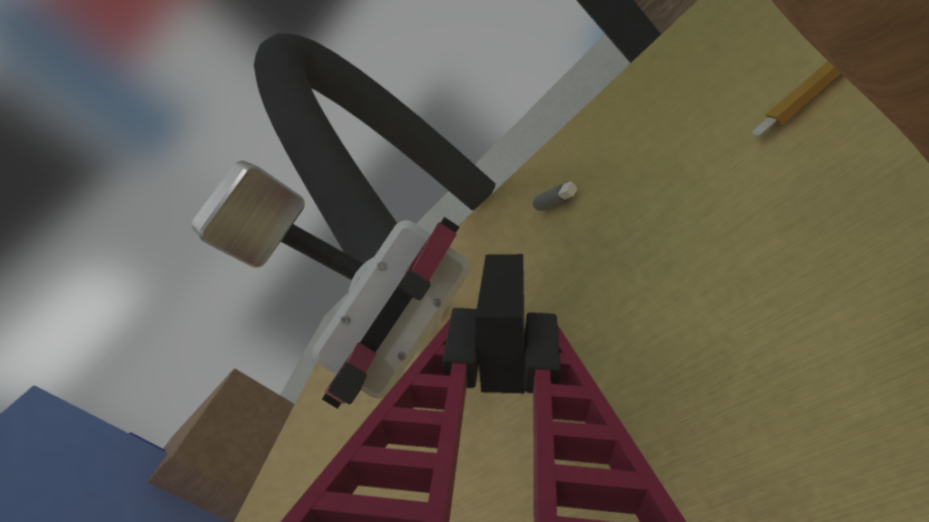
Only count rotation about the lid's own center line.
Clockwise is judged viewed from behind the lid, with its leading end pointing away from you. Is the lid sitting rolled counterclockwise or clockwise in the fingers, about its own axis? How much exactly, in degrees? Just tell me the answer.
4° counterclockwise
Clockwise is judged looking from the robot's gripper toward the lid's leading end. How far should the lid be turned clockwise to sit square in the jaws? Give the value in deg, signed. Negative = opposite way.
4
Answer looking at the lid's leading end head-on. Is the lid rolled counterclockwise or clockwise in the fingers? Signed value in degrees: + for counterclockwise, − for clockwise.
-4
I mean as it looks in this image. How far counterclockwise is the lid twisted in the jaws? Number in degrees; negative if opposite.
4
